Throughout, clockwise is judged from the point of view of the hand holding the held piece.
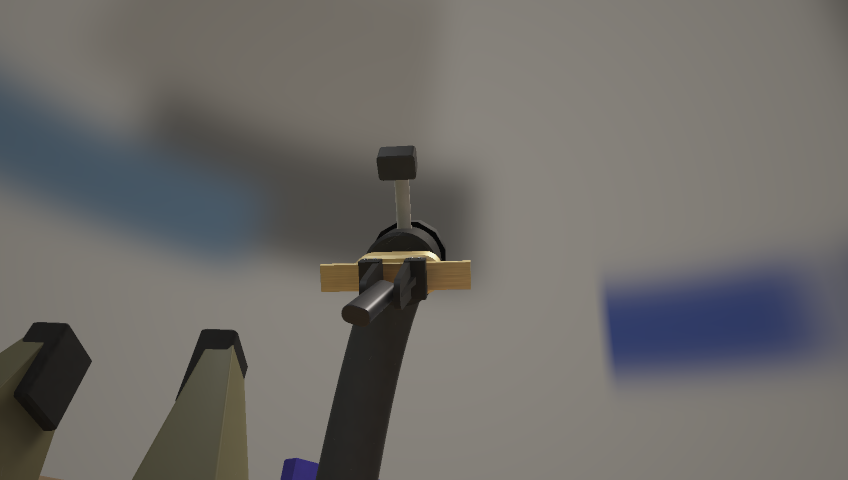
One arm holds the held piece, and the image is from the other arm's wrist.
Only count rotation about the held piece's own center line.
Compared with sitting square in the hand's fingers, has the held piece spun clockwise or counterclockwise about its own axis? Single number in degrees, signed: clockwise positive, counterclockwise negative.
-19
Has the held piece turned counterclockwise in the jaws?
yes
